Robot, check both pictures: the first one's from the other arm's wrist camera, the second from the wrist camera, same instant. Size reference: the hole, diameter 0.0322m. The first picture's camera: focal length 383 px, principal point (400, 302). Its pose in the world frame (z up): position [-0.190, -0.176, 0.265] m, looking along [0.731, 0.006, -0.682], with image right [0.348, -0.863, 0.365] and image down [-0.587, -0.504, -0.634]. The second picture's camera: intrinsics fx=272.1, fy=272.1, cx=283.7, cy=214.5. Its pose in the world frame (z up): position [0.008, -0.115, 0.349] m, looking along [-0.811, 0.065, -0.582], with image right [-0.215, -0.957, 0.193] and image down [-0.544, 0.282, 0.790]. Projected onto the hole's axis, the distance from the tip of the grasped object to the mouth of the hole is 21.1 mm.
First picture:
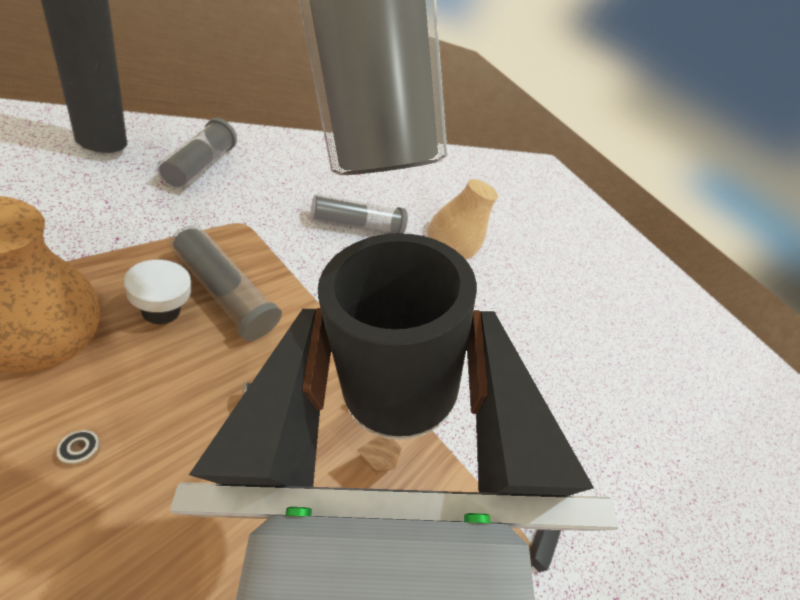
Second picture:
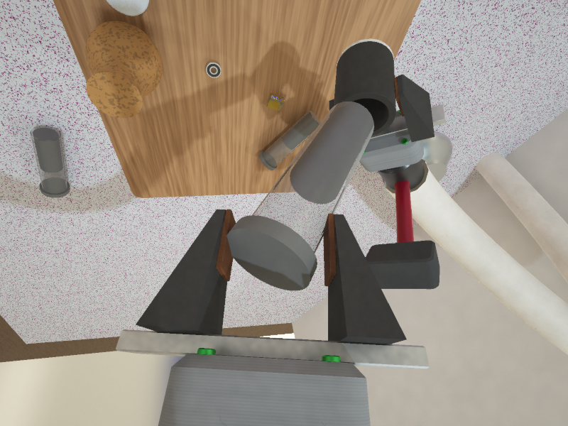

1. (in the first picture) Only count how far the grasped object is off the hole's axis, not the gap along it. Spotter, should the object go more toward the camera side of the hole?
Yes
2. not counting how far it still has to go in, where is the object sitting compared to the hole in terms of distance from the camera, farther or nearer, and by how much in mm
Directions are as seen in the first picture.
farther, 19 mm
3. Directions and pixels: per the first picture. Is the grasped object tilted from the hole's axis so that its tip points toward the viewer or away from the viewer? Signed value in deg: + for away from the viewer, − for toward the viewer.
-24
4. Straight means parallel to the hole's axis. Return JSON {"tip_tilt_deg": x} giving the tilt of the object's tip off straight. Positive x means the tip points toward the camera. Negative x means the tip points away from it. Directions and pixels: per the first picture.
{"tip_tilt_deg": 24}
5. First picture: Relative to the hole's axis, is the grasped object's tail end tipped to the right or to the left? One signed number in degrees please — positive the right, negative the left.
-5
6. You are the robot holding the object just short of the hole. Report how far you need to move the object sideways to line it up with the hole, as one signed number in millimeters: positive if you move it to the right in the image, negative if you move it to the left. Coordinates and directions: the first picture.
+1 mm
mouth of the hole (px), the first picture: (397, 280)
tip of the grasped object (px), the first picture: (389, 167)
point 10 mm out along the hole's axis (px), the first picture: (395, 249)
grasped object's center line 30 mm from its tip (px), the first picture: (370, 22)
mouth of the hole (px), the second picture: (363, 117)
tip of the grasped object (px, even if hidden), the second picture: (349, 124)
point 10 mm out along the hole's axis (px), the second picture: (363, 129)
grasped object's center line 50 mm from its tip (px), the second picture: (319, 174)
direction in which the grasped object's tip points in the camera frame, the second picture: [0.43, -0.68, 0.59]
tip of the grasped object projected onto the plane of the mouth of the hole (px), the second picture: (350, 98)
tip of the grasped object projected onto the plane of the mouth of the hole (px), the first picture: (392, 235)
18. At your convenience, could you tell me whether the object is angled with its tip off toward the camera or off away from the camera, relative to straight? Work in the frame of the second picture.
Away
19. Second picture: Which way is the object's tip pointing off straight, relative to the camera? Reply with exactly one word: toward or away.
away
